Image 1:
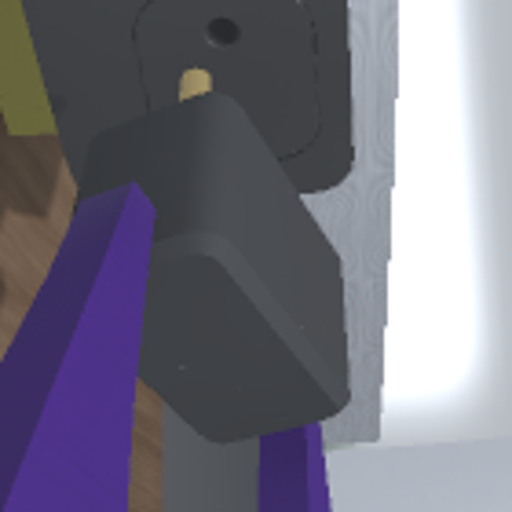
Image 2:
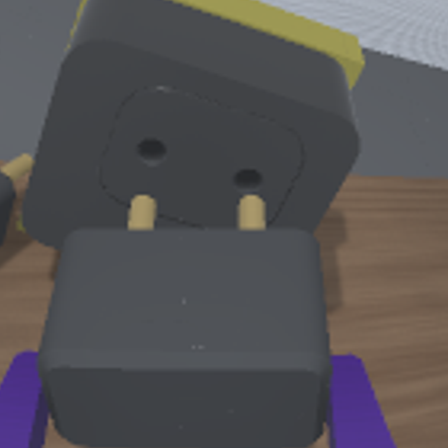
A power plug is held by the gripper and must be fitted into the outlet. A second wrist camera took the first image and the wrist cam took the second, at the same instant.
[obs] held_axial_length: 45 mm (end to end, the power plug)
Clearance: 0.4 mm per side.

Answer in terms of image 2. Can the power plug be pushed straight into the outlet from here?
No. Roll the power plug 21° clockwise, as seen from its rear end. Then guide it straight in.
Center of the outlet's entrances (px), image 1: (229,81)
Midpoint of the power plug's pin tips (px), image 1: (226,122)
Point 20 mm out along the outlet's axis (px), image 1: (223,163)
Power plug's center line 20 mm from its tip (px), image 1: (220,215)
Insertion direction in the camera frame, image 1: [0.00, -0.60, 0.80]
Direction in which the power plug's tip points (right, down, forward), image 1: [0.00, -0.60, 0.80]
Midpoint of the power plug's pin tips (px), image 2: (197,203)
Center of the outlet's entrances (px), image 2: (200,166)
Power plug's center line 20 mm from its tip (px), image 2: (192,284)
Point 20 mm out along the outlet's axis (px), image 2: (195,239)
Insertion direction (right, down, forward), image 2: [0.00, -0.60, 0.80]
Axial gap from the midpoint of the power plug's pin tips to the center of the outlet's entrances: 10.6 mm
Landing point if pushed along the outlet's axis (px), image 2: (200,166)
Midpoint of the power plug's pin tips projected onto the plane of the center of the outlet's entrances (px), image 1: (229,80)
